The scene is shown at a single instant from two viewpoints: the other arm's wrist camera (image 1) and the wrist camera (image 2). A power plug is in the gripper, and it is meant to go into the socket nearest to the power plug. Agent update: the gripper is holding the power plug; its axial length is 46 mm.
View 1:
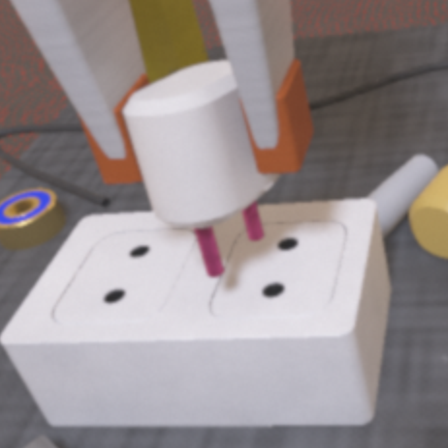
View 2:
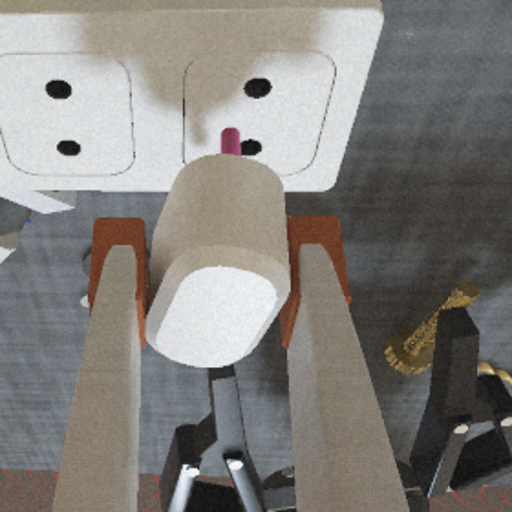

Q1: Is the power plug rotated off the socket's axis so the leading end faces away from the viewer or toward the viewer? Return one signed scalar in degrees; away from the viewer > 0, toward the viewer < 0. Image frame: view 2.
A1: 10
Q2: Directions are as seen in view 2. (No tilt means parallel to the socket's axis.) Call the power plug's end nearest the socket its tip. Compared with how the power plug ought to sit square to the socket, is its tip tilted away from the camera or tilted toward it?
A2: Away from the camera
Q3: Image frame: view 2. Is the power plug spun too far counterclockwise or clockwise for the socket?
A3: Clockwise
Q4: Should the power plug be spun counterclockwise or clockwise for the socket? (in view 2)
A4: Counterclockwise
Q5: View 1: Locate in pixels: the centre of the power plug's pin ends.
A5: (237, 255)
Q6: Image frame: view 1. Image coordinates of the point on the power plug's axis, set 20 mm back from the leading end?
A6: (218, 183)
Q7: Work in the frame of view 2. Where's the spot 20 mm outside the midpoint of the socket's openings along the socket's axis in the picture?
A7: (257, 188)
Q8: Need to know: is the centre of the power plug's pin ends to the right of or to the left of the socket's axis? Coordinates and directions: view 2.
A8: Left
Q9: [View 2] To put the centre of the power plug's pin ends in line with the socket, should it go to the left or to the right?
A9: Right
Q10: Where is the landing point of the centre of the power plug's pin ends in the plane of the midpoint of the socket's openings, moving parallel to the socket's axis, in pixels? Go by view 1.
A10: (245, 282)
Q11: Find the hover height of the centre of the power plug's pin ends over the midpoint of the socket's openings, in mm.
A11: 8.7
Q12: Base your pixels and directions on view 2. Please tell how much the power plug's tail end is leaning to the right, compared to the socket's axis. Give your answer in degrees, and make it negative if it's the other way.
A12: -1
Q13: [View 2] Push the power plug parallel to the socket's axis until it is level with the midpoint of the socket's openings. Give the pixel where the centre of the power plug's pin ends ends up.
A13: (215, 137)
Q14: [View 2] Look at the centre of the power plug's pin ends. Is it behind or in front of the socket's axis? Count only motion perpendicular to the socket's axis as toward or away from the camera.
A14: Behind
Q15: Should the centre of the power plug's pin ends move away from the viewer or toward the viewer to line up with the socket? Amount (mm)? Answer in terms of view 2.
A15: 5.1 mm toward
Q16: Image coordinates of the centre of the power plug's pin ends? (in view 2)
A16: (216, 166)
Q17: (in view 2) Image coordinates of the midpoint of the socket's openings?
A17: (253, 119)
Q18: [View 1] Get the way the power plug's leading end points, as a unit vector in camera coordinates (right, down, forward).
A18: [0.17, 0.90, 0.41]
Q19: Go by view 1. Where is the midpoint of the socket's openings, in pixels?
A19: (280, 266)
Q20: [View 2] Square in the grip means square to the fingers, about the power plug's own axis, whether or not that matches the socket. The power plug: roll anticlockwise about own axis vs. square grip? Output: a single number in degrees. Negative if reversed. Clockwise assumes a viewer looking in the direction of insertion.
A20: -17
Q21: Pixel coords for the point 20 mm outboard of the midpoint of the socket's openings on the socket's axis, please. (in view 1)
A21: (263, 204)
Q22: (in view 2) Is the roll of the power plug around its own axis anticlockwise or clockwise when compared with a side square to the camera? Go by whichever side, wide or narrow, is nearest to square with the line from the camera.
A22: Clockwise
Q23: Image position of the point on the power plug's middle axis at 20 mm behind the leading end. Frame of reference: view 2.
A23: (215, 226)
